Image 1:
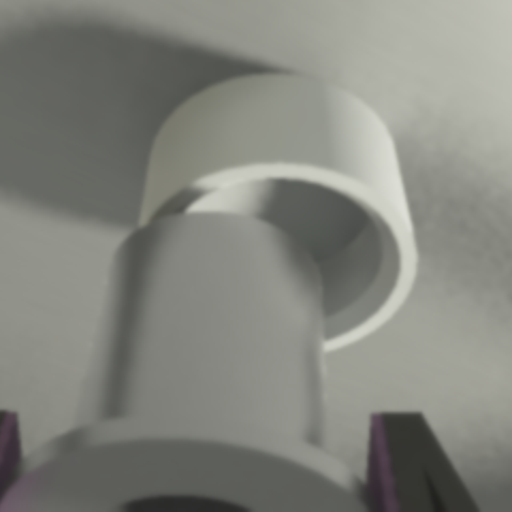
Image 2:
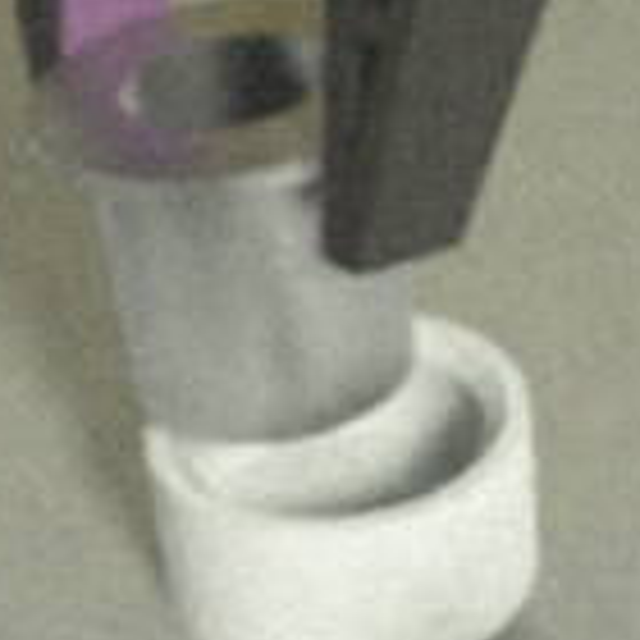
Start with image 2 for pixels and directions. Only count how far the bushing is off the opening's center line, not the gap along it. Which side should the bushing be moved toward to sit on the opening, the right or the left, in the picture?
right
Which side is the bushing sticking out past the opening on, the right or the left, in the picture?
left
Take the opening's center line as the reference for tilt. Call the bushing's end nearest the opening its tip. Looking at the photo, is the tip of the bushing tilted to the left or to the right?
To the right.
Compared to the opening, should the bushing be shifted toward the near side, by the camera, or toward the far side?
Toward the near side, 6 mm.
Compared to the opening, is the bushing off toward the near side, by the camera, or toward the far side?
Toward the far side, 6 mm.
